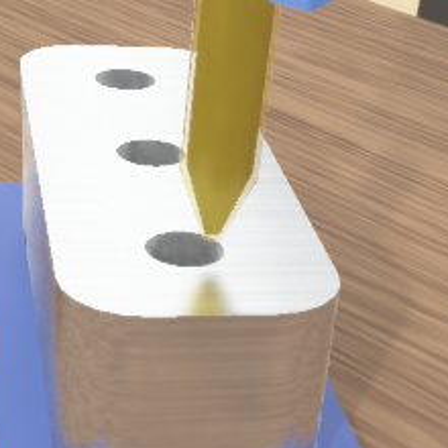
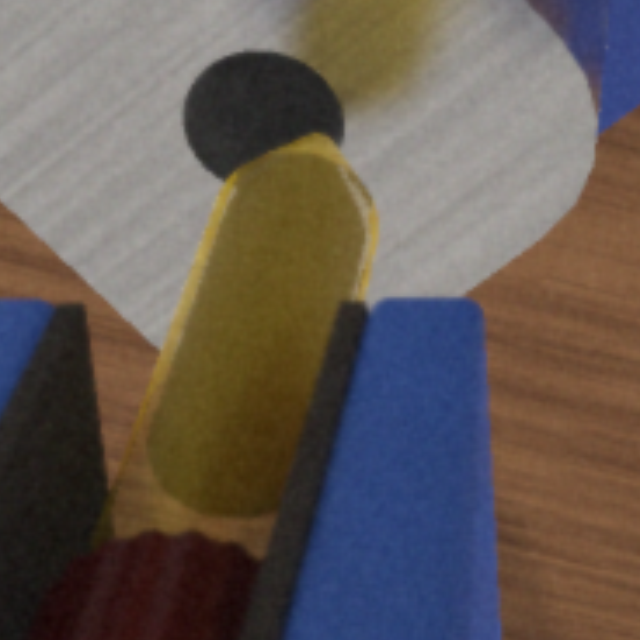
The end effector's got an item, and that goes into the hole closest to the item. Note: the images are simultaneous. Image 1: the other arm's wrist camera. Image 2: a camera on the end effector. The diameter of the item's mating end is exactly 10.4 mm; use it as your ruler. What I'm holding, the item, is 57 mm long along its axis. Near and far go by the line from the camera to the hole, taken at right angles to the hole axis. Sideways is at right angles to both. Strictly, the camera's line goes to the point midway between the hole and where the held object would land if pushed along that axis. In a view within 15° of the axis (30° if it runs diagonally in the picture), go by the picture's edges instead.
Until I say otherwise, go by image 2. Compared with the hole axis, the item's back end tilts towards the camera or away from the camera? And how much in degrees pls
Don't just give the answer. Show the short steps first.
If it were straight, the item would be seen about 31° from end-on
It's seen about 30° from end-on
Its back end leans 31 - 30 = 1° towards the camera, so its tip points away from the camera
Answer: towards, 1°

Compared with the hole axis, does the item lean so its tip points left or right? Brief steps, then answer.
Tip at (317, 150)
30 mm back along its center line: (237, 428)
If it were straight, that would be at (217, 429)
The difference has a component of 18.0 px right
At about 18.77 px/mm, that's 18.0 / 18.77 = 1.0 mm
Its back end leans asin(1.0 / 30) = 2° that way, so its tip points left
Answer: left

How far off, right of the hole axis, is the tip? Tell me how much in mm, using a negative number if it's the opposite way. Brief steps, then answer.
Tip at (317, 150), hole at (263, 123)
Gap along the axis ≈ 3.1 mm
Pushed straight in, it lands at (325, 127)
Its miss has a component of 59.2 px right
Scale that way ≈ 14.73 px/mm
Offset = 59.2 / 14.73 = 4.0 mm
Answer: 4.0

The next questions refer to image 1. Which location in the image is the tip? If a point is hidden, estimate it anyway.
(211, 237)

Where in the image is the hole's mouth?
(184, 248)

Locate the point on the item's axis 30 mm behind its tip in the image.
(237, 11)

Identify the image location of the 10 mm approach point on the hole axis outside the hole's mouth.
(189, 180)

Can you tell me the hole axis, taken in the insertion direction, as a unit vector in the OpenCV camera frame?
[-0.09, 0.80, 0.59]

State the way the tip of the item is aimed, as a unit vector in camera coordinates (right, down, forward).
[-0.12, 0.79, 0.60]

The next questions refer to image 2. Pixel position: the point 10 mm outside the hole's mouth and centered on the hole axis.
(232, 199)

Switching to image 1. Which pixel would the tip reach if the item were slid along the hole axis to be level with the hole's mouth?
(209, 258)
